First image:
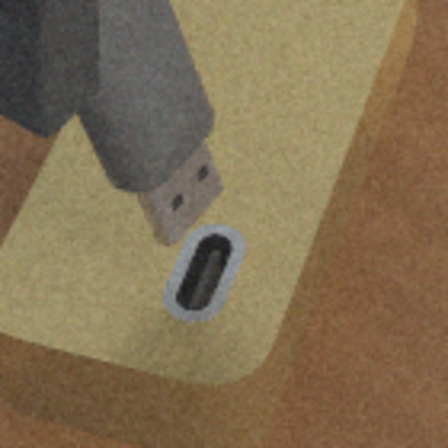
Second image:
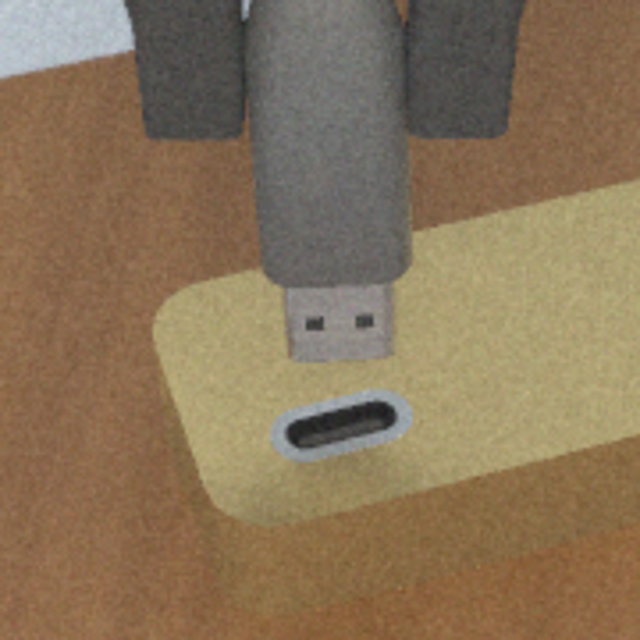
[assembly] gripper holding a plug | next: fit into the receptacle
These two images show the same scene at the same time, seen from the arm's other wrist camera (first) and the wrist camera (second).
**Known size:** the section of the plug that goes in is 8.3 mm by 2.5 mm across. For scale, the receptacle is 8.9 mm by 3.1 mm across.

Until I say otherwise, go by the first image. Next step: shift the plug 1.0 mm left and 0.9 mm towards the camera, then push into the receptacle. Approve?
No. That move goes the wrong way. Tilt the plug's rear end 17 degrees right and 10 degrees towards the camera, pivoting on its leading end. Turn it 17 degrees counterclockwise, as seen from its rear end. Shift the plug 1.0 mm right and 0.9 mm towards the camera. Then push it straight in.
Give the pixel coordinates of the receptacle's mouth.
(204,272)
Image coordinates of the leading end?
(191,214)
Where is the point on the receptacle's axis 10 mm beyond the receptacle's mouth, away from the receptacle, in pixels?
(202,195)
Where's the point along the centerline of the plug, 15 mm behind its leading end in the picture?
(130,73)
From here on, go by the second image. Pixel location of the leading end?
(342,354)
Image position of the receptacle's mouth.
(341,425)
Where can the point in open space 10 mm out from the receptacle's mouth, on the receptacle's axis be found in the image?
(340,336)
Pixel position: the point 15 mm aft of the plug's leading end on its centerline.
(331,166)
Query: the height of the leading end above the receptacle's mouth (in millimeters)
6.6
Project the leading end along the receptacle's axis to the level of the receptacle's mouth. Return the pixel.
(343,412)
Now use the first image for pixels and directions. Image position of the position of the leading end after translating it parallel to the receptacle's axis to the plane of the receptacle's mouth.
(193,264)
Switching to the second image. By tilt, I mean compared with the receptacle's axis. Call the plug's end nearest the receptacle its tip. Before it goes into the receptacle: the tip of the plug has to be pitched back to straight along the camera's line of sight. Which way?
Away from the lens
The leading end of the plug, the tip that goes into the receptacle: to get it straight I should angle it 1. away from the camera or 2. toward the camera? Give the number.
1
